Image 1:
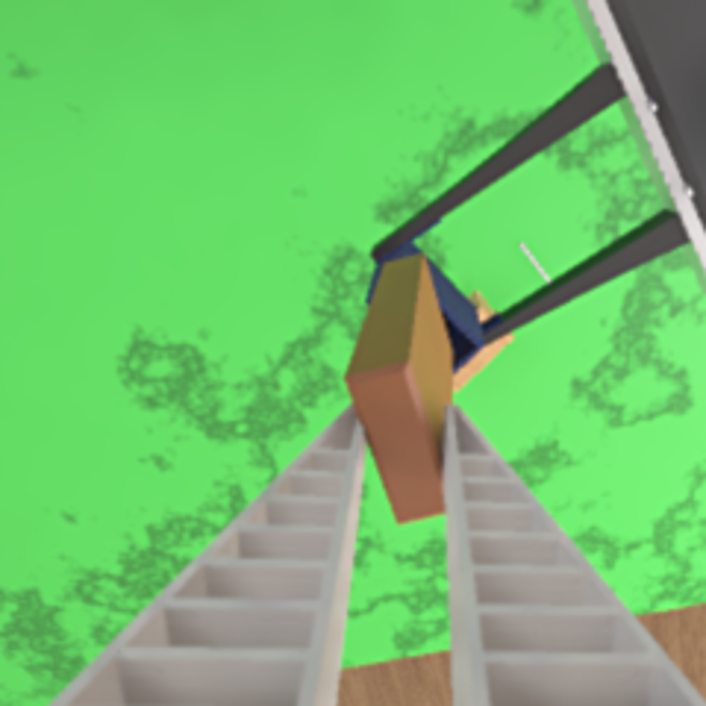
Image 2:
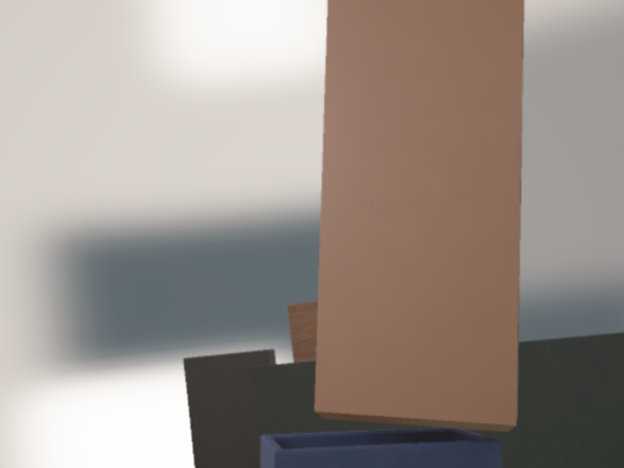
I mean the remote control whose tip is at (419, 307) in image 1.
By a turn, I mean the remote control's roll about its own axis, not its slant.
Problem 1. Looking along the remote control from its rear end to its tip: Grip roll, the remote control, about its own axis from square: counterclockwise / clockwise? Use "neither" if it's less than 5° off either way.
Counterclockwise

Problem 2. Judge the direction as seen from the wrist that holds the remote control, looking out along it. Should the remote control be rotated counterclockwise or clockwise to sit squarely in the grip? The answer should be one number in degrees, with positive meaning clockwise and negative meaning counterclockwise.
19

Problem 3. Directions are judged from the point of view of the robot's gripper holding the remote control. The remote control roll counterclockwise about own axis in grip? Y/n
Yes
